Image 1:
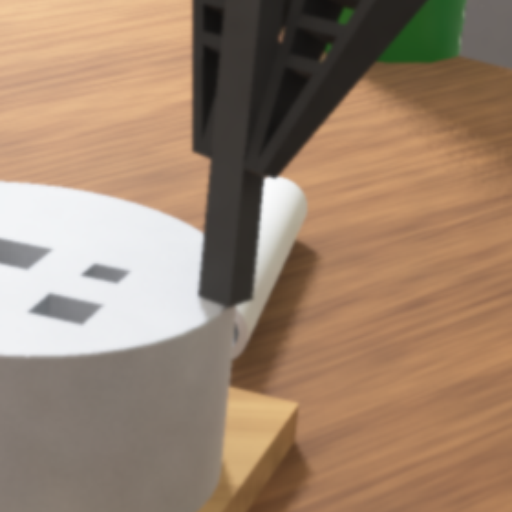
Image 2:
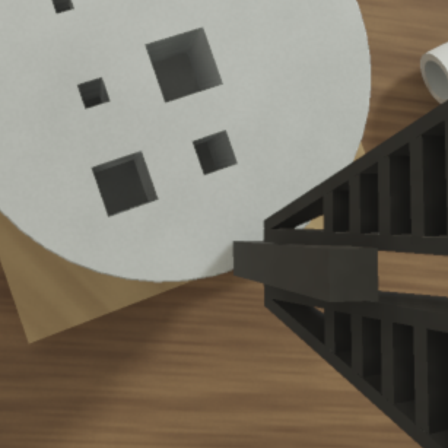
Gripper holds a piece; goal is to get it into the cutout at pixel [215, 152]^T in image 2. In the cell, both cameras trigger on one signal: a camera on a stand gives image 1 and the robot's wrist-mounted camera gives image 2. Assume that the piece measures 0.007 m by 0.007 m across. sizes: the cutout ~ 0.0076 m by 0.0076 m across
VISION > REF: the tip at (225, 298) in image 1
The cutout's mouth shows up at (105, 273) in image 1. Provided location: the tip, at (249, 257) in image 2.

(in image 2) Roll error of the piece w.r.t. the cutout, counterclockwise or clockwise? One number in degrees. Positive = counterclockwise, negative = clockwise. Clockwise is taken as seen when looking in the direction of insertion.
-19.3
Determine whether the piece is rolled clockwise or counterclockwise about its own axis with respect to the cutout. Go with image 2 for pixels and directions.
clockwise
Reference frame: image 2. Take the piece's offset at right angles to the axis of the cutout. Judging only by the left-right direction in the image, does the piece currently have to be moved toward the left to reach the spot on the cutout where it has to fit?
Yes
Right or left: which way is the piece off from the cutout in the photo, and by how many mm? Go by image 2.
Right, 7 mm
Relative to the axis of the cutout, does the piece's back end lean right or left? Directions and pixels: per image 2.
right
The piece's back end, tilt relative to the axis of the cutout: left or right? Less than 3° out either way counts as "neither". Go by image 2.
neither
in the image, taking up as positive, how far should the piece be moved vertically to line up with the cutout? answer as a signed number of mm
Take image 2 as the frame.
+22 mm
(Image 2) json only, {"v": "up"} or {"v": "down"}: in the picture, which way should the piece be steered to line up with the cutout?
{"v": "up"}
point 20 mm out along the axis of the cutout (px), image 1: (112, 172)
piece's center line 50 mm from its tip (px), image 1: (251, 28)
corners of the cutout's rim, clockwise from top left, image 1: (79, 275), (94, 262), (132, 270), (117, 284)
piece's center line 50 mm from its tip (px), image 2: (324, 270)
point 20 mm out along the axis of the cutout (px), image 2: (231, 144)
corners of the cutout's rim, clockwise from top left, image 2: (191, 141), (225, 129), (237, 163), (203, 175)
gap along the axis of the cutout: 0 mm
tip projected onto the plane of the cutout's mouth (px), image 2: (249, 257)
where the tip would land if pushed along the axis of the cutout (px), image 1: (224, 299)
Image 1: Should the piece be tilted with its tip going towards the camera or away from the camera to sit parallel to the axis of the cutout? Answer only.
away
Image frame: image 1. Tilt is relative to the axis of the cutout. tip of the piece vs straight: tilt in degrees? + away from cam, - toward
-1.9°
